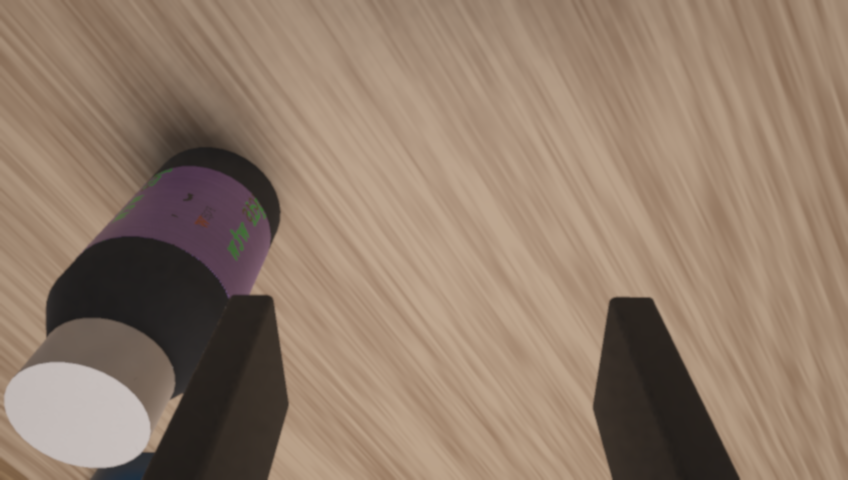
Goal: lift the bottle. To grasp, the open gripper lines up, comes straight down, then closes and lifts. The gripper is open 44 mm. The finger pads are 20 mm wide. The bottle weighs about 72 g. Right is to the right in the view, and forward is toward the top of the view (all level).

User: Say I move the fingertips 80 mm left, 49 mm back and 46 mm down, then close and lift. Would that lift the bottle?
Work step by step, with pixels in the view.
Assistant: Open fingertips: (13, 382) and (195, 383)
Their height above the table: 67 mm
Way in: a finger hits the bottle at (149, 432).
Answer: No.
